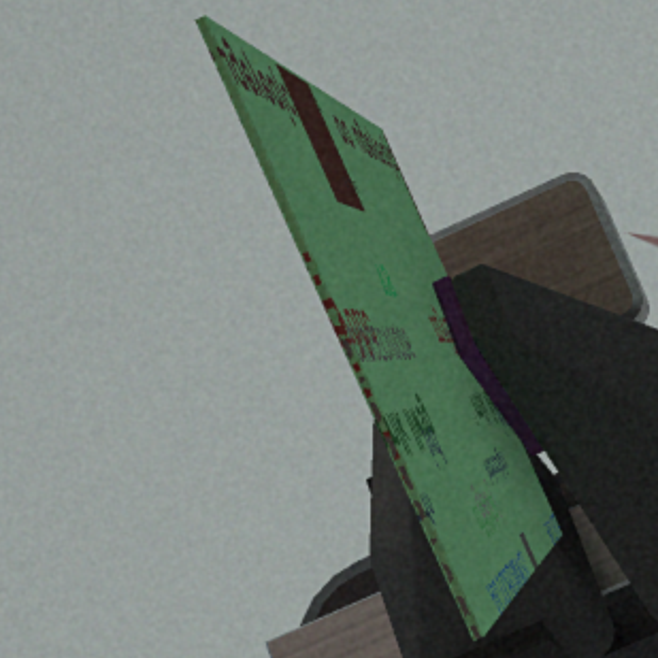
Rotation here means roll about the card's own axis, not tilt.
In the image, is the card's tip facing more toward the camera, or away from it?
Toward
